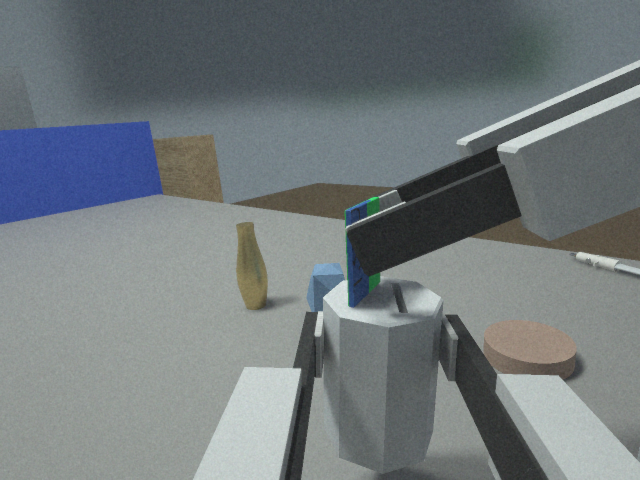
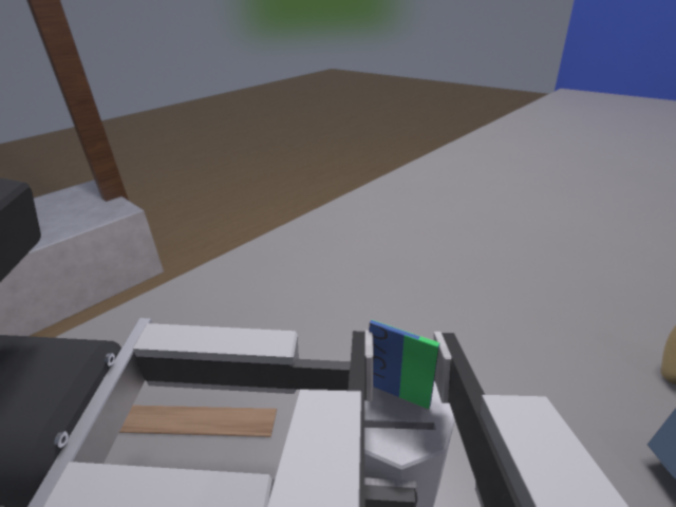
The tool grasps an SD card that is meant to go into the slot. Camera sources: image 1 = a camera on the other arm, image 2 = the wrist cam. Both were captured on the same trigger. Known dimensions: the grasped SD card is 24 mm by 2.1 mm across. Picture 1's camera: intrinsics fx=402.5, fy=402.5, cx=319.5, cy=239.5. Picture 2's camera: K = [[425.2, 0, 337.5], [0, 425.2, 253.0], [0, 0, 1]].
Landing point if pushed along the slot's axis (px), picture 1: [365, 295]
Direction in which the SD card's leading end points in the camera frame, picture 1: [0.05, 0.96, 0.27]
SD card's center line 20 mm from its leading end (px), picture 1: [364, 238]
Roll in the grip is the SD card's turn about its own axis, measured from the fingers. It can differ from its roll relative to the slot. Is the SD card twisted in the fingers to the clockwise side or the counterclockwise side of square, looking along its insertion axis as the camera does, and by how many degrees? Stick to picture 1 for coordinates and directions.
the clockwise side, 25 degrees
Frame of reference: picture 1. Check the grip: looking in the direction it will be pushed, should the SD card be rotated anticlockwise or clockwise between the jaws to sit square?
It should be rotated anticlockwise between the jaws.
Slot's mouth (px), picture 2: [399, 424]
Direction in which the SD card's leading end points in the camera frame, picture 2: [0.03, 0.83, 0.56]
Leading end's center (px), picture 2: [398, 394]
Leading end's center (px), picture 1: [365, 293]
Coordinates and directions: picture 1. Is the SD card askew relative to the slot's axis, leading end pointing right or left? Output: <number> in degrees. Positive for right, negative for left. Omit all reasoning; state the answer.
3
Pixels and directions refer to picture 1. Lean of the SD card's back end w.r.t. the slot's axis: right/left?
Left
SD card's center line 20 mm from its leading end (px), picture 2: [401, 357]
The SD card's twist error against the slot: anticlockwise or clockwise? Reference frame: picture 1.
The twist error is clockwise.
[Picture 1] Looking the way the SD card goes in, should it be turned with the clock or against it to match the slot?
Against it
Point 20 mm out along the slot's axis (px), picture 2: [402, 389]
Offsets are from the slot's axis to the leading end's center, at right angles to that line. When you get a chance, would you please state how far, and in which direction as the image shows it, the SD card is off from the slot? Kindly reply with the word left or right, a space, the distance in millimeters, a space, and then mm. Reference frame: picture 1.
left 11.5 mm
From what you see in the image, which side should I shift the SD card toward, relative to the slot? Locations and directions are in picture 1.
The right
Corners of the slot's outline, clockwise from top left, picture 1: [391, 283], [398, 283], [408, 312], [399, 312]
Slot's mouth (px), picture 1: [399, 296]
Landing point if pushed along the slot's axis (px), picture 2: [398, 395]
